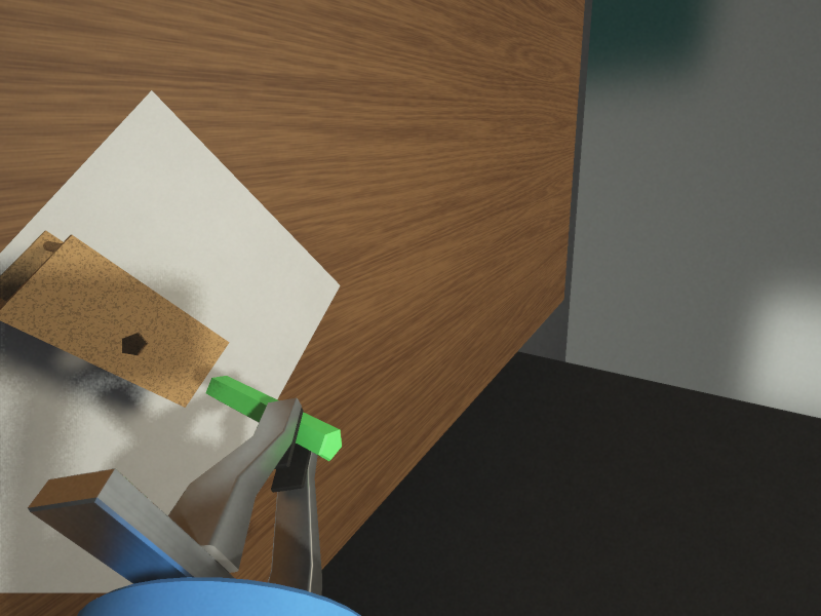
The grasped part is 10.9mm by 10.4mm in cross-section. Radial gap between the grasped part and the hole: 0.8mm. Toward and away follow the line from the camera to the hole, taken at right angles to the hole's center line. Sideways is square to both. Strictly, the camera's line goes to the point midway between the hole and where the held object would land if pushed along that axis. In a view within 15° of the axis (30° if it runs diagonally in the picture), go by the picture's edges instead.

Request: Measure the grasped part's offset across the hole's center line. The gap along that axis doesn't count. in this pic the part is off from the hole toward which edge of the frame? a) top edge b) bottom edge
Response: b
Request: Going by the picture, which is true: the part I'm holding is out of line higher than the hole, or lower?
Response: lower
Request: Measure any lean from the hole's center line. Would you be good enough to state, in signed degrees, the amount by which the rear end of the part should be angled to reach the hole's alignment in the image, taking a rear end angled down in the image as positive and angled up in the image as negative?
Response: -2°
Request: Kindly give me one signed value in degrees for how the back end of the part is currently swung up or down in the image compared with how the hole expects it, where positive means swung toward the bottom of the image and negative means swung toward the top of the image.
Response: +2°
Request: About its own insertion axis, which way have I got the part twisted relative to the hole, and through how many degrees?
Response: Clockwise, through 20 degrees.
